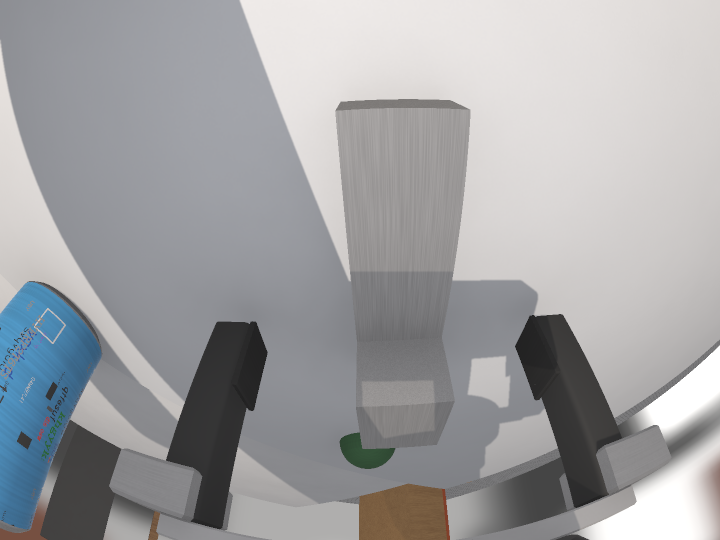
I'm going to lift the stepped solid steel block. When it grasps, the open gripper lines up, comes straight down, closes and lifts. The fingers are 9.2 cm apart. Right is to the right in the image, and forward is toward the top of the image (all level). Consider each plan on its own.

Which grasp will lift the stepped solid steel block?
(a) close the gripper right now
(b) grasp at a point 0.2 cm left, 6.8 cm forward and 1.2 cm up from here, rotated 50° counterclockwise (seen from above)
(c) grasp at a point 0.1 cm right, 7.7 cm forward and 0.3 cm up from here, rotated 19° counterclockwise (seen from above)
(a)
